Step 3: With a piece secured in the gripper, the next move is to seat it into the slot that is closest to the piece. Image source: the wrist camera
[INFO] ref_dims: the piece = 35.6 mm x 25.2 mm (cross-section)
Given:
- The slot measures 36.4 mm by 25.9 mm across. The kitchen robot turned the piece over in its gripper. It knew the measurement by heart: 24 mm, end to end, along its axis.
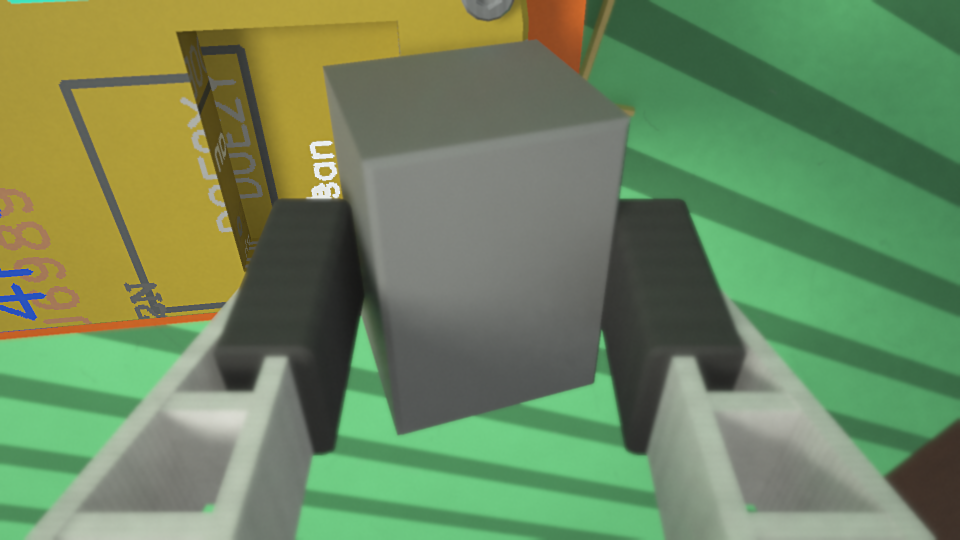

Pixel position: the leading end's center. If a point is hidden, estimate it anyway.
(439, 185)
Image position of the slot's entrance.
(312, 160)
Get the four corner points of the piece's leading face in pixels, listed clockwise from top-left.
(328, 69), (529, 43), (521, 271), (363, 305)
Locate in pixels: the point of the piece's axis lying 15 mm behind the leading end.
(475, 249)
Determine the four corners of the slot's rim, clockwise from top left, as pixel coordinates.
(175, 31), (397, 20), (416, 257), (244, 272)
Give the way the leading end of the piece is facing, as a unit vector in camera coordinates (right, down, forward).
[-0.32, -0.57, 0.75]
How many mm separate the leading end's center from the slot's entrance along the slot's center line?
8 mm
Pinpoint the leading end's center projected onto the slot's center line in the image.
(309, 190)
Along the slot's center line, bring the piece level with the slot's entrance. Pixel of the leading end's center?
(434, 156)
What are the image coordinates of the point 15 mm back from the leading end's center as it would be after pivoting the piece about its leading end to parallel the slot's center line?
(451, 255)
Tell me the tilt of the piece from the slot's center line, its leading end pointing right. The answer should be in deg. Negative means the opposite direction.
-11
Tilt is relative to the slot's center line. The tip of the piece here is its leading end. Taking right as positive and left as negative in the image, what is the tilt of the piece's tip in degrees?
-11°
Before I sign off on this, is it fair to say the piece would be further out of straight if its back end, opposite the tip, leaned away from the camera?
No
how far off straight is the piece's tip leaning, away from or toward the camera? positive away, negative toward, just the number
+2°
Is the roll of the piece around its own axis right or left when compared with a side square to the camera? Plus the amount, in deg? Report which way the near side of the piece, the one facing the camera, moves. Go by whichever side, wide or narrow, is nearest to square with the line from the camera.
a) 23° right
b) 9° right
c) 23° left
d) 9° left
a
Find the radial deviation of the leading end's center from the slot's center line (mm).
17
